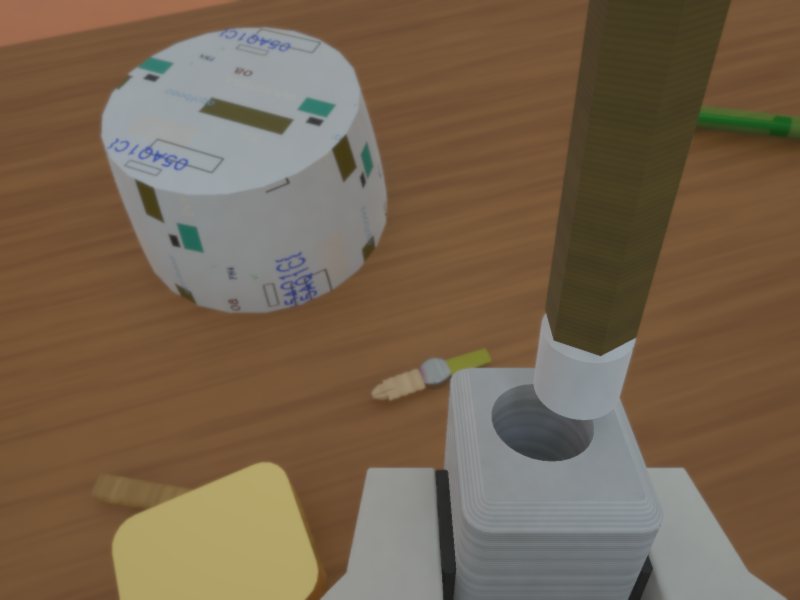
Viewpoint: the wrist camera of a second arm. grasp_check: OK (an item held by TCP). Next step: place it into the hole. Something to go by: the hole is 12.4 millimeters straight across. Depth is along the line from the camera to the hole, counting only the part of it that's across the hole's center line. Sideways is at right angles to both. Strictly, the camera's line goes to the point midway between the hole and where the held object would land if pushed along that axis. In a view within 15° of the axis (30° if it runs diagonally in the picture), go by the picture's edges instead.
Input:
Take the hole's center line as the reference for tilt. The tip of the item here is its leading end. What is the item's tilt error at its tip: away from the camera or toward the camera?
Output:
The tip is off by 4° away from the camera.
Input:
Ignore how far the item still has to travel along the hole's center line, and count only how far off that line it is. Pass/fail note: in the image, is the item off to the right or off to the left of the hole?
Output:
Off to the right
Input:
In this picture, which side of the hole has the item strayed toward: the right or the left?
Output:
It has strayed toward the right.
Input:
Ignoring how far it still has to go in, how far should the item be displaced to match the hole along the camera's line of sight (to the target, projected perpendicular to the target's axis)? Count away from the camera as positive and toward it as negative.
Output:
-3 mm
